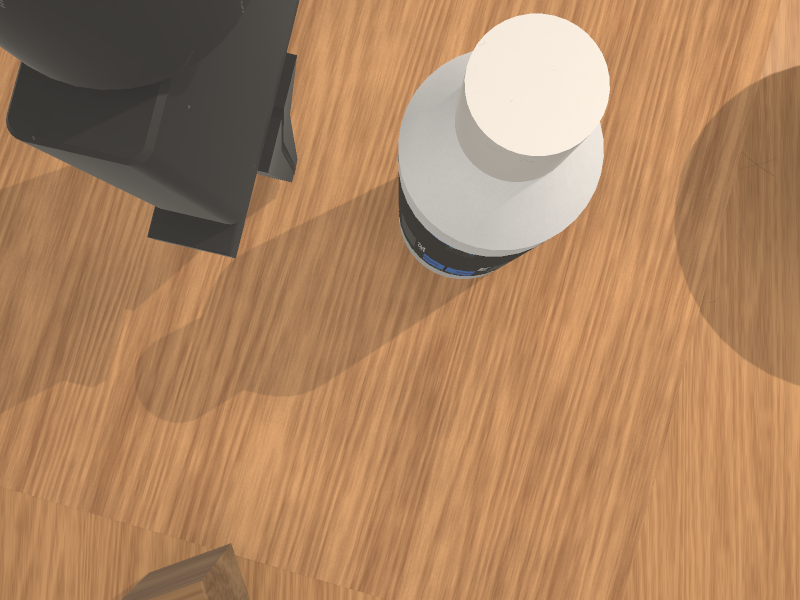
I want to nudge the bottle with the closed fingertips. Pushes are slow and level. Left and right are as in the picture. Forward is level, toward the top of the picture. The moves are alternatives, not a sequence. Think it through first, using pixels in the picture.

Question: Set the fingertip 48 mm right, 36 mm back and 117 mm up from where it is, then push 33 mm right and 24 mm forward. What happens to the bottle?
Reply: Center of mass: [481, 183]
Path: [401, 187] to [568, 67]
The push is 127 mm up, and the edge of the base is 27 mm past the center of mass.
Tipping takes table friction over about 0.2, and most tables have more.
Answer: It starts to tip over.

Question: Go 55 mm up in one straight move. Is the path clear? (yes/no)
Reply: Path of the gripper's tip: [282, 169] to [246, 120]
Height above the table: 10 mm to 65 mm
Nothing is in the way.
Answer: yes
